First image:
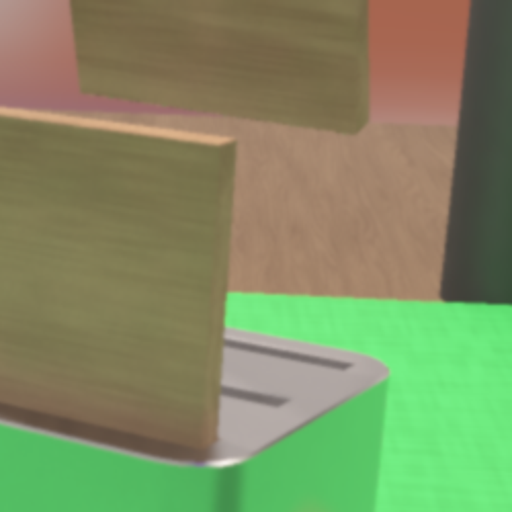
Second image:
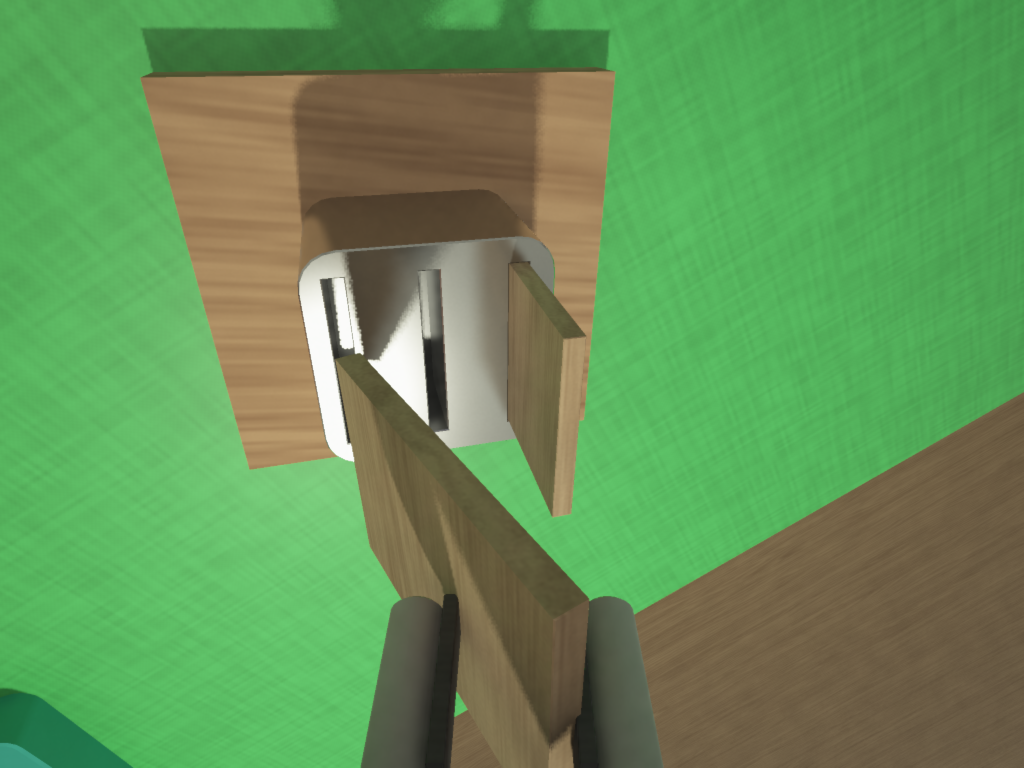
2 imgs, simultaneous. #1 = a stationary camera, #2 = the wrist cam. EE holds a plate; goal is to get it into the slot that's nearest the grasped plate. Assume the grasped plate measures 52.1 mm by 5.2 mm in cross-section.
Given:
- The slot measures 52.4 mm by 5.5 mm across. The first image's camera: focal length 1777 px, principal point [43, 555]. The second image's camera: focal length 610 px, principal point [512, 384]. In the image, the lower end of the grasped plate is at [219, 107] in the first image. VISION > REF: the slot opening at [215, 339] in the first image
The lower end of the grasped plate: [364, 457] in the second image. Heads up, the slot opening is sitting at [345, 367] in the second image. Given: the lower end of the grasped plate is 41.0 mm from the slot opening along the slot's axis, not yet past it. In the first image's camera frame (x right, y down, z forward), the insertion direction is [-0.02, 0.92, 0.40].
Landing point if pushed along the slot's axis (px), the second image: [356, 367]
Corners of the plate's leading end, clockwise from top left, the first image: [80, 93], [95, 81], [369, 122], [356, 136]
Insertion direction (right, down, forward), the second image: [-0.26, -0.51, 0.82]
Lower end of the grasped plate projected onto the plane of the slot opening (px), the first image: [205, 342]
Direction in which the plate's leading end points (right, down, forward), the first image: [0.12, 0.77, 0.63]
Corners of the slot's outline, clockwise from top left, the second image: [321, 280], [343, 278], [366, 441], [348, 444]
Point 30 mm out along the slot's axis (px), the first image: [225, 170]
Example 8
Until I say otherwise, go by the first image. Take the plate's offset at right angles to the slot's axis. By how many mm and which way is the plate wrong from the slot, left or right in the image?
1.7 mm left
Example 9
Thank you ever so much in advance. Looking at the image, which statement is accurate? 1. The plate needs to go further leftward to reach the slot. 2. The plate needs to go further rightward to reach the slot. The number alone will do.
2
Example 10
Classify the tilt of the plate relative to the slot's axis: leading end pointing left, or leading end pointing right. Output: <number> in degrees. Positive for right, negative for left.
7
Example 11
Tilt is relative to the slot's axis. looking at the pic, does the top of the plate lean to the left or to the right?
left
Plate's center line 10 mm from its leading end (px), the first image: [216, 51]
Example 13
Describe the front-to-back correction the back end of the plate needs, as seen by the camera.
Leaning away from the camera
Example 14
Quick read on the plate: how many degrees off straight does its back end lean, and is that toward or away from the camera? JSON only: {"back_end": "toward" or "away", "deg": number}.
{"back_end": "toward", "deg": 17}
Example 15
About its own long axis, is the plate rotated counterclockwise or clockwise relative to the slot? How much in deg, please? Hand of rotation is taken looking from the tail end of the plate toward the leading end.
Counterclockwise, 1°
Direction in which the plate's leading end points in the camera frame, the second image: [-0.54, -0.42, 0.73]
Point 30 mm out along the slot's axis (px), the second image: [350, 429]
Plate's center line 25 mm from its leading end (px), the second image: [411, 523]
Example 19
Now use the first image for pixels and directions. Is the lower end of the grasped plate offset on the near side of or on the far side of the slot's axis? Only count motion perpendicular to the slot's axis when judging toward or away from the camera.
Near side
